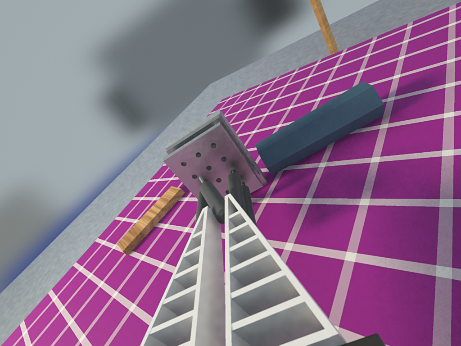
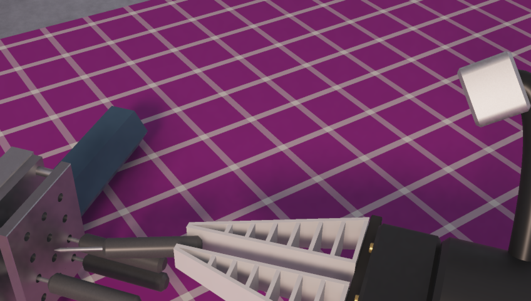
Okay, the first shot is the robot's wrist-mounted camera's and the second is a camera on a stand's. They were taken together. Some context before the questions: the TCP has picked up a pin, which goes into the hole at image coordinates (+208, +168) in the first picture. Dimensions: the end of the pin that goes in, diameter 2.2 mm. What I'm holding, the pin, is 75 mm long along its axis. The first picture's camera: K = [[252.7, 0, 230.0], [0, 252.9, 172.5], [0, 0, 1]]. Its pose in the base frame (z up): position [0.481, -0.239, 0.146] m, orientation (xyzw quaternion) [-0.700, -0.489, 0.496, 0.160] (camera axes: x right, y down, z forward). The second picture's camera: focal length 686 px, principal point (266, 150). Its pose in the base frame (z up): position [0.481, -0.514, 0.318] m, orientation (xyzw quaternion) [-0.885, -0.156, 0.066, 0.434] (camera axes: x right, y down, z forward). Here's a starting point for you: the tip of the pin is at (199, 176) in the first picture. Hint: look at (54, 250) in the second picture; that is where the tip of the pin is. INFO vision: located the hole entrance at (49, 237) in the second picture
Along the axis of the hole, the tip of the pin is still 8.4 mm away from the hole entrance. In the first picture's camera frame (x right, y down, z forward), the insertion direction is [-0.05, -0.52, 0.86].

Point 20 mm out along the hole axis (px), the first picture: (208, 180)
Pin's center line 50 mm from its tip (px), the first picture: (214, 199)
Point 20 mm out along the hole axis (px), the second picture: (83, 246)
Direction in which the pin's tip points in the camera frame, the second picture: [-1.00, 0.03, -0.02]
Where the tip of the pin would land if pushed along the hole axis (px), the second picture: (40, 246)
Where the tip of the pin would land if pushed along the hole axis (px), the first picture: (199, 171)

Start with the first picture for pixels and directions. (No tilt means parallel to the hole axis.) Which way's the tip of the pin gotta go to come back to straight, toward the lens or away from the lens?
Toward

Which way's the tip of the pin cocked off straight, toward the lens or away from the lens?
Away

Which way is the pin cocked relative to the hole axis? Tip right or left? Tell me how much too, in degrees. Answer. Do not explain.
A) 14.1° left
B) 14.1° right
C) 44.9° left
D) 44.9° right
A

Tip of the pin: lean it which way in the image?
Right

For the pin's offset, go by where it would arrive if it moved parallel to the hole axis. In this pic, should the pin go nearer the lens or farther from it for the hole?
Nearer

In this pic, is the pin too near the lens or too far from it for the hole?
Too far

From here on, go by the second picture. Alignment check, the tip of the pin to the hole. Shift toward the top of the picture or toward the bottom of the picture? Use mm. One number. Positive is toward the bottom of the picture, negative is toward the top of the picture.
-5.4

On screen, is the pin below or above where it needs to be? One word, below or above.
below

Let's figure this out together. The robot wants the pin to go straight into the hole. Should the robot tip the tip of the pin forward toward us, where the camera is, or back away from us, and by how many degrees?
Back away from us, 11.2 degrees.

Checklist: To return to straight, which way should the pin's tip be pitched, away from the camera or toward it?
The tip should be pitched 11.2° away from the camera.
